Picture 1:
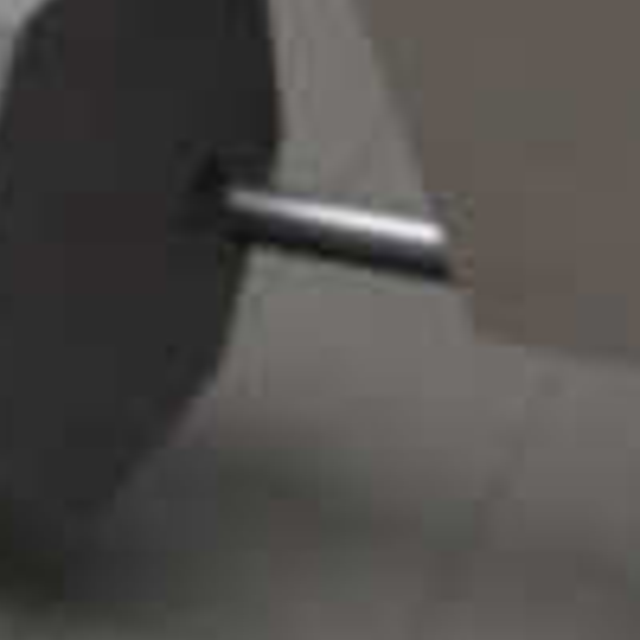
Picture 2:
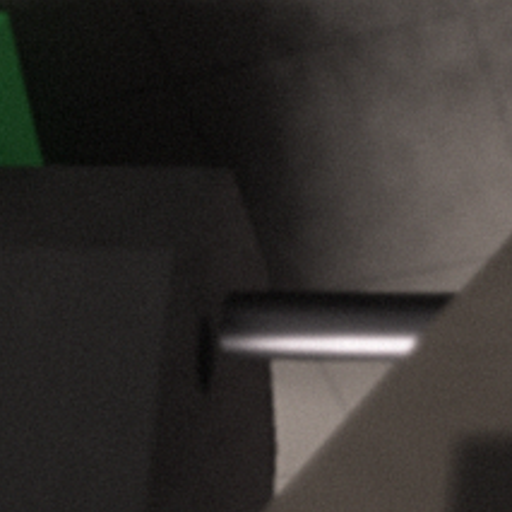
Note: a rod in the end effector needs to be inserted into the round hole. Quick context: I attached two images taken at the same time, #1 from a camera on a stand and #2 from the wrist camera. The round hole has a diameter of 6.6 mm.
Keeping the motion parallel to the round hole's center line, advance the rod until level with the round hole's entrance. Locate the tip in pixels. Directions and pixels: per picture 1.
[216, 206]
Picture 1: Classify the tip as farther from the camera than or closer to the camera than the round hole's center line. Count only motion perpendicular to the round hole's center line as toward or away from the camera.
Farther
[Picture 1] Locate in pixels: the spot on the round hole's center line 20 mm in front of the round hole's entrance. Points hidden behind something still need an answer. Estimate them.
[423, 263]
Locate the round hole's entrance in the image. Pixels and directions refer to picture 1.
[205, 199]
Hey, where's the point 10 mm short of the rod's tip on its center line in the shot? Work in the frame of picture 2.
[353, 326]
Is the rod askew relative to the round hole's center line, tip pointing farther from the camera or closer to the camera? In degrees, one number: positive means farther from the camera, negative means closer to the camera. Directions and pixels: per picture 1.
-3
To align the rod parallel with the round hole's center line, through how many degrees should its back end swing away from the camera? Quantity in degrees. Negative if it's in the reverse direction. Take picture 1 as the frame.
-3
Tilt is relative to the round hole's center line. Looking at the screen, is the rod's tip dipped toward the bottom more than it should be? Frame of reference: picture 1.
Yes
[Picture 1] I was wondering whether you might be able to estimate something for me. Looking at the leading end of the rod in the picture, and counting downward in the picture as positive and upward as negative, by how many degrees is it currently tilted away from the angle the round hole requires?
+5°
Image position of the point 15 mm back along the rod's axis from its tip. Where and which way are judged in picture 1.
[410, 245]
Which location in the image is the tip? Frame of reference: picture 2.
[231, 325]
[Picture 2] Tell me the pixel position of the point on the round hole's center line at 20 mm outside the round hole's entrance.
[455, 358]
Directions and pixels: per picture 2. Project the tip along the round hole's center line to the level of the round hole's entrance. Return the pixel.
[204, 324]
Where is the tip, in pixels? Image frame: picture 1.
[239, 213]
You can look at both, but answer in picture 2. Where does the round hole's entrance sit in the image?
[206, 353]
